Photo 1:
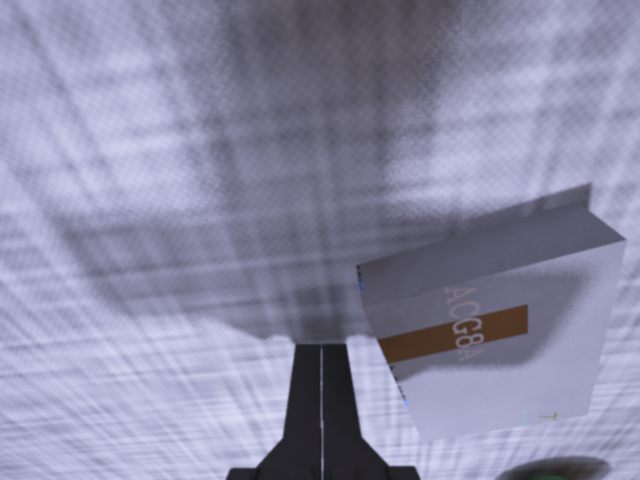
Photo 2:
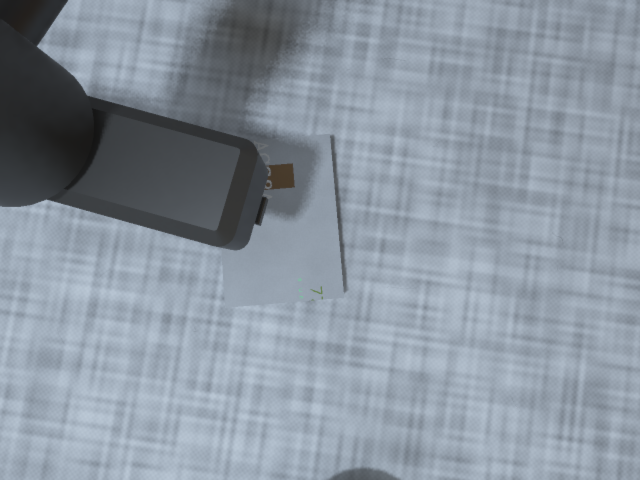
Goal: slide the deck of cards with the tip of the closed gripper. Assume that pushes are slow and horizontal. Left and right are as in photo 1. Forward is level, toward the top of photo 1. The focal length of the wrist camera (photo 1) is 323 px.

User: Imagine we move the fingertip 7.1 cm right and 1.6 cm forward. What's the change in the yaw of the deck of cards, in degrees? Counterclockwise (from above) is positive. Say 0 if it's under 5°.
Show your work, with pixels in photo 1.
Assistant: The push goes from (321, 358) to (527, 329).
In photo 1, it goes mostly right.
The center of mass is at (483, 347).
The push's line passes above the center of mass.
Pushing right, above the center of mass, turns it clockwise.
Answer: -30

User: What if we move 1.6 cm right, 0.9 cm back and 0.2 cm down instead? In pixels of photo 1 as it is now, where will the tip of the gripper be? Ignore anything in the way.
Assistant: (362, 366)
